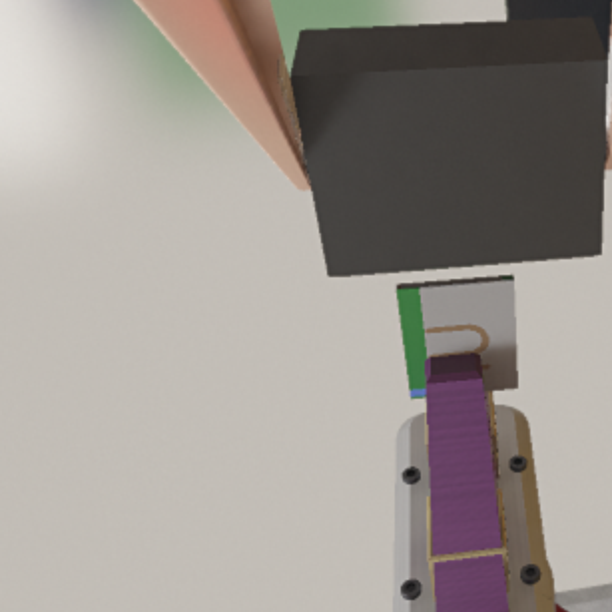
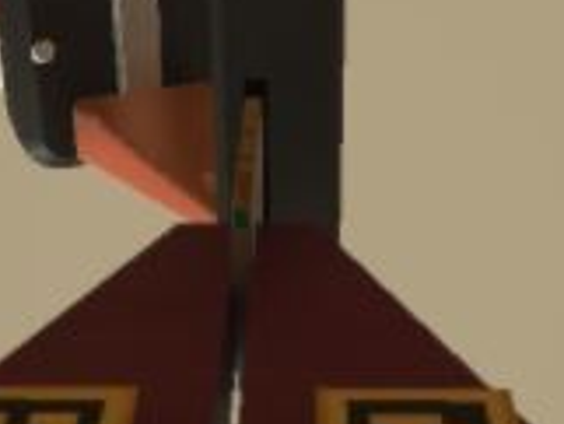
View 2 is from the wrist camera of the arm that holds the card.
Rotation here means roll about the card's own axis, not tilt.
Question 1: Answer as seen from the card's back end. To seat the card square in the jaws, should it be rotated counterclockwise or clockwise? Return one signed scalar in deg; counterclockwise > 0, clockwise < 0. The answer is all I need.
0

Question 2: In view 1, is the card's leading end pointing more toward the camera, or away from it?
toward

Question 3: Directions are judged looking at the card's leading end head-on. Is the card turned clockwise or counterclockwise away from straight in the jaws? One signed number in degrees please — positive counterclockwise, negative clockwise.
0
